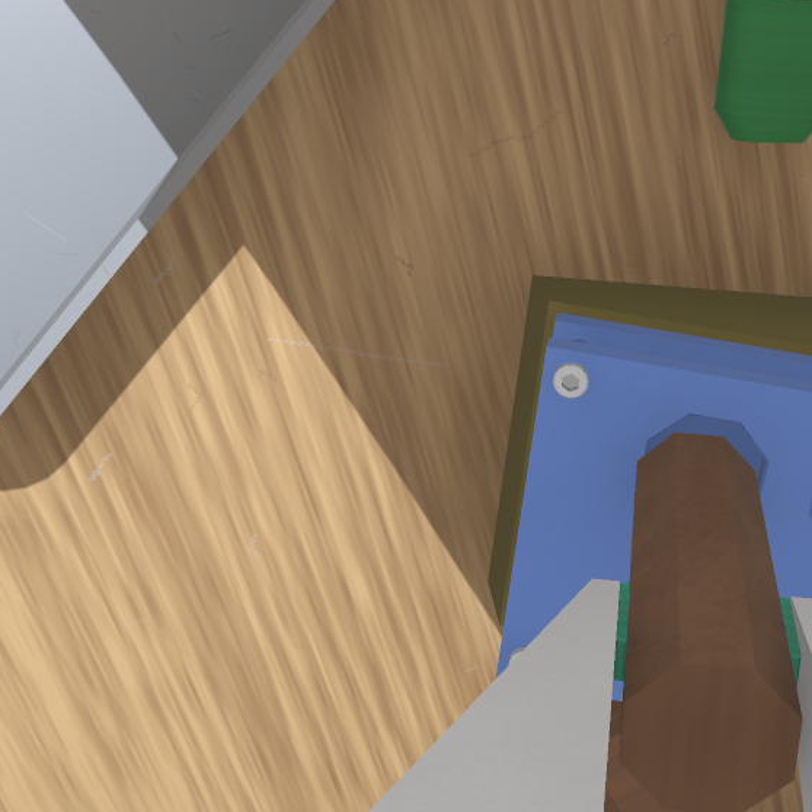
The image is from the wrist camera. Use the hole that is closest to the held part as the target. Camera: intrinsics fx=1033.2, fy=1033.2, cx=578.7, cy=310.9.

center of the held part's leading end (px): [693, 487]
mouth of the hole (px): [703, 473]
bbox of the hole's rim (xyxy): [642, 417, 764, 527]
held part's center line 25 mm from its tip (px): [698, 557]
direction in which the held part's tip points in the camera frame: [0.08, -0.29, 0.95]
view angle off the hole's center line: 26°
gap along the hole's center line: 0.0024 m
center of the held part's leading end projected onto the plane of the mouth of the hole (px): [693, 482]
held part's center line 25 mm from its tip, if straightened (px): [698, 557]
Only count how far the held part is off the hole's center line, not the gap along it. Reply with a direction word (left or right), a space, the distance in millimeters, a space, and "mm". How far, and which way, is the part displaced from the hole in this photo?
left 2.0 mm
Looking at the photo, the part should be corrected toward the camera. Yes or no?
Yes
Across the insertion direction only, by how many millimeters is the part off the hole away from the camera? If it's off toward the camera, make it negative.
+1.7 mm
